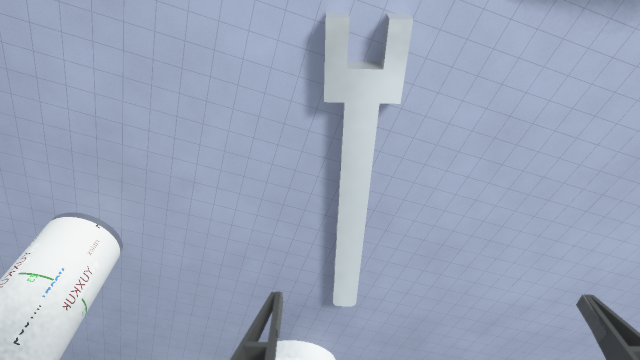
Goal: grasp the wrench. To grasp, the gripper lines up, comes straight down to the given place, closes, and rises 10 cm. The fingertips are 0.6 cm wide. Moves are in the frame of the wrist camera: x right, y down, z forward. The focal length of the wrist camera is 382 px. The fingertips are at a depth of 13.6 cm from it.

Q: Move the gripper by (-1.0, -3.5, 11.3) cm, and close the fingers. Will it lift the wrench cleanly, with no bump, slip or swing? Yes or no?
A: Yes

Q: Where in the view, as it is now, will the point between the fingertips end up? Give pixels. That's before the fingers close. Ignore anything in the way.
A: (363, 190)

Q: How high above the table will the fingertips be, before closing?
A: 0.3 cm

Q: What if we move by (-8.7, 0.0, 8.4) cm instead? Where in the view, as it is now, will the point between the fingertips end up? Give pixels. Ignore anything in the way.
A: (237, 253)

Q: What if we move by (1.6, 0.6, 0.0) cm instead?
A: (474, 315)

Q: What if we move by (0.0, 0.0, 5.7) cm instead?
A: (397, 263)

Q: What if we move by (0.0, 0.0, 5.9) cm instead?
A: (396, 262)
